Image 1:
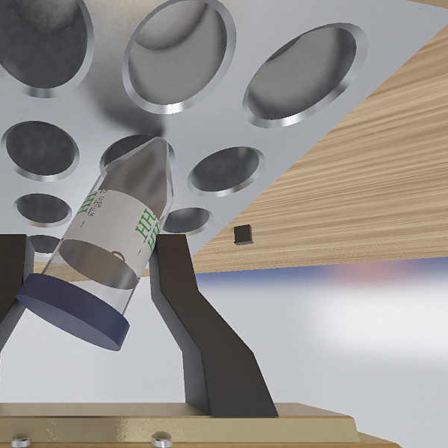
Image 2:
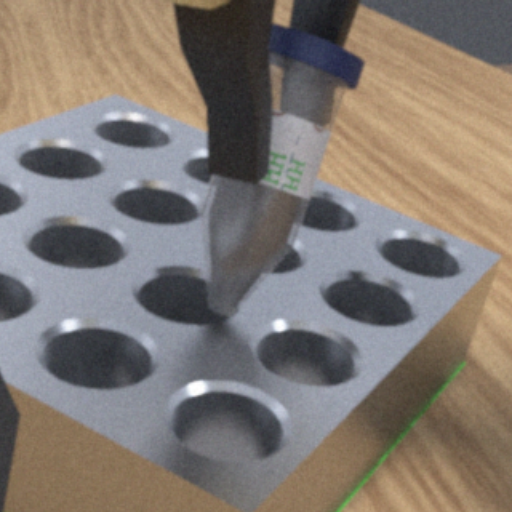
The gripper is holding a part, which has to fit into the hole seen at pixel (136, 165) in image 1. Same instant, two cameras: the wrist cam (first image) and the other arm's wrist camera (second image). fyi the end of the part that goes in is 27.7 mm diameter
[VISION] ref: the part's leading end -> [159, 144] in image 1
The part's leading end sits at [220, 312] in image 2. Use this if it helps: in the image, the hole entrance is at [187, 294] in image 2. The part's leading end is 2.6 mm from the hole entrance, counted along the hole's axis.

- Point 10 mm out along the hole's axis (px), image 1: [138, 183]
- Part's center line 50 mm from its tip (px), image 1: [106, 247]
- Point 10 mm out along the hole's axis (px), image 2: [191, 265]
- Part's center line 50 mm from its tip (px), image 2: [275, 142]
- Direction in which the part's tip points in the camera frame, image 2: [-0.32, 0.93, 0.20]
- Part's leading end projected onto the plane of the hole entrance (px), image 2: [219, 320]
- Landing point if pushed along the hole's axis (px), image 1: [158, 139]

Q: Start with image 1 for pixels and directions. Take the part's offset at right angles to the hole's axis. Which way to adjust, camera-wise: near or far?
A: Far.

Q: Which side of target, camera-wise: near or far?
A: Near.

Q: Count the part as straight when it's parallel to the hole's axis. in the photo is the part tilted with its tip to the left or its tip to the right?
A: right

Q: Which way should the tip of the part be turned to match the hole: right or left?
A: Left

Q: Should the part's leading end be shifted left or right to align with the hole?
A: Left

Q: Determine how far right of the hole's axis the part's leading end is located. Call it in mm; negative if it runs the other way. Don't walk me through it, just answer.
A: 10.0

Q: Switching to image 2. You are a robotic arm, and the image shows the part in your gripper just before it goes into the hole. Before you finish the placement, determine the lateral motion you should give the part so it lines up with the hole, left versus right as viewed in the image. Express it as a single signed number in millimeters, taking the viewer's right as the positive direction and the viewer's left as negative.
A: -10.4 mm

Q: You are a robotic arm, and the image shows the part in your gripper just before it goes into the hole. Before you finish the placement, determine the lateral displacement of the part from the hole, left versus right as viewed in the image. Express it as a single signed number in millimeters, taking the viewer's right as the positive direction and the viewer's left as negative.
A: +10.4 mm

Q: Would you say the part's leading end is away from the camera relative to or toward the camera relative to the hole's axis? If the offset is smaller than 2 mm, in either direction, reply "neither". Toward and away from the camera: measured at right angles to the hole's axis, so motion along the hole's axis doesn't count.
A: Toward

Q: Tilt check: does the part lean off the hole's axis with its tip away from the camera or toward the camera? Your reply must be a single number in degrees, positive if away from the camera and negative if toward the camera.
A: -24.0

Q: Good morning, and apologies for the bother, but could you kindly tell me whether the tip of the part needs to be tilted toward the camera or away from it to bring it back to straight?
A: Away
